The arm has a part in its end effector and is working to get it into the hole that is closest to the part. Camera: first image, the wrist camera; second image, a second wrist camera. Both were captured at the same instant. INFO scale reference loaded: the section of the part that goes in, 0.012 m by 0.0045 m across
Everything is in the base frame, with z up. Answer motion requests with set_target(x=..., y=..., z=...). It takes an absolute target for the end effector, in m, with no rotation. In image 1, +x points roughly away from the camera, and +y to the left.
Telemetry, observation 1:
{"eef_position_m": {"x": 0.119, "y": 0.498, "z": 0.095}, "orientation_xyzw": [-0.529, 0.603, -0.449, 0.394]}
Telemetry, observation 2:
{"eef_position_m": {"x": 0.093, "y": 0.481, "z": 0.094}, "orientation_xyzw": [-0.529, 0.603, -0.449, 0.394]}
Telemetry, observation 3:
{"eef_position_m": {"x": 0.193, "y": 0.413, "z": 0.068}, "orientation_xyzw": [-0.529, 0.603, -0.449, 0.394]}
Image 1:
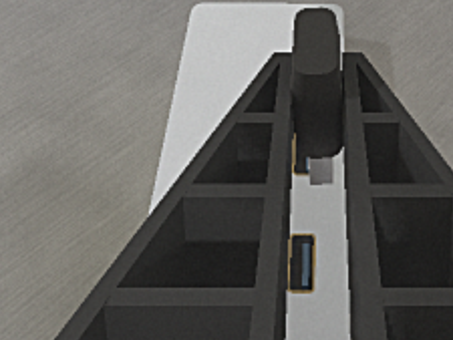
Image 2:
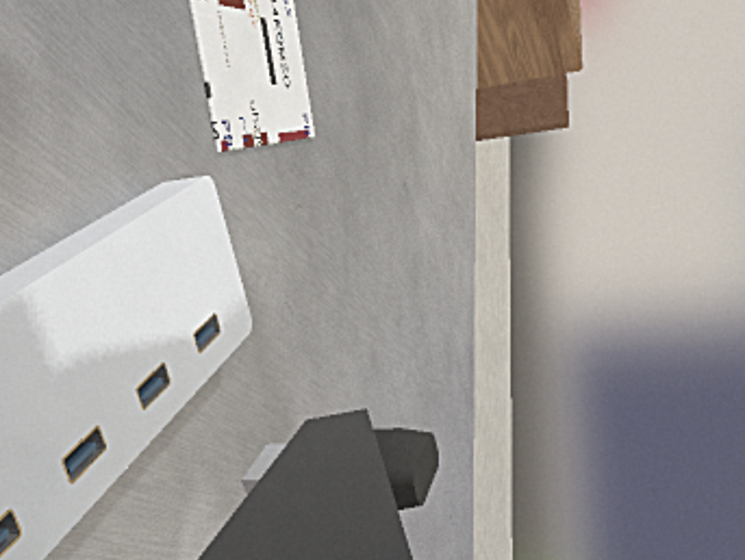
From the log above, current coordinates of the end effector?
{"x": 0.193, "y": 0.413, "z": 0.068}
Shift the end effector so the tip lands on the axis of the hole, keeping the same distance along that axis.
set_target(x=0.194, y=0.417, z=0.068)
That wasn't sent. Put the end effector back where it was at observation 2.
set_target(x=0.093, y=0.481, z=0.094)
